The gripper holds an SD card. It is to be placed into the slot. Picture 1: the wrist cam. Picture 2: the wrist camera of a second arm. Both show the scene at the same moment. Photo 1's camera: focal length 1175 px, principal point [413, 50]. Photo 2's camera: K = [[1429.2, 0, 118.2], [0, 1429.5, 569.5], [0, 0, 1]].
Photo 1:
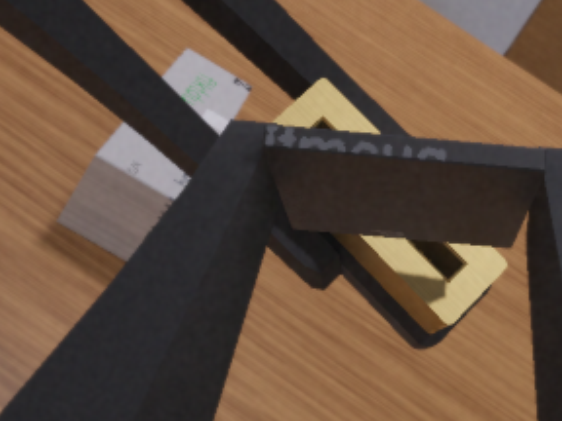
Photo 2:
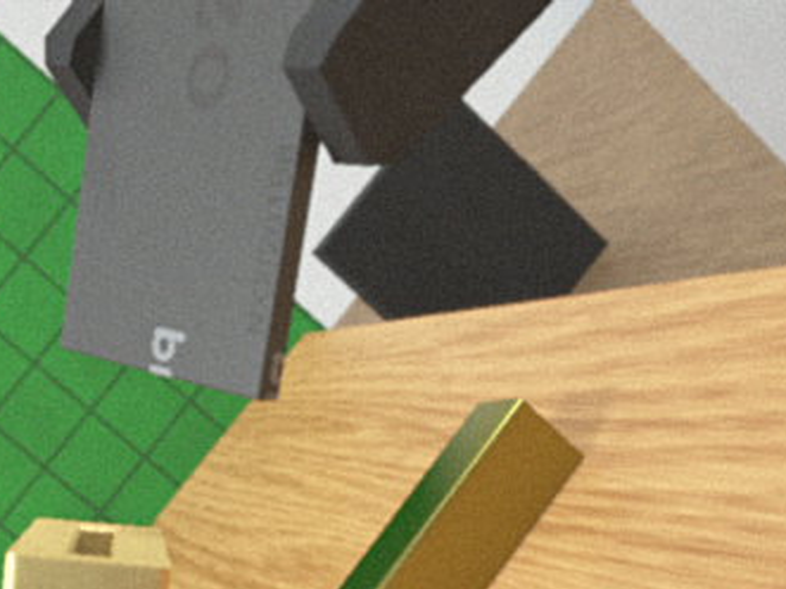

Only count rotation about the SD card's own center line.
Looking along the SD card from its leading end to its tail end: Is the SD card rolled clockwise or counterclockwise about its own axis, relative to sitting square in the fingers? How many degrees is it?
0 degrees
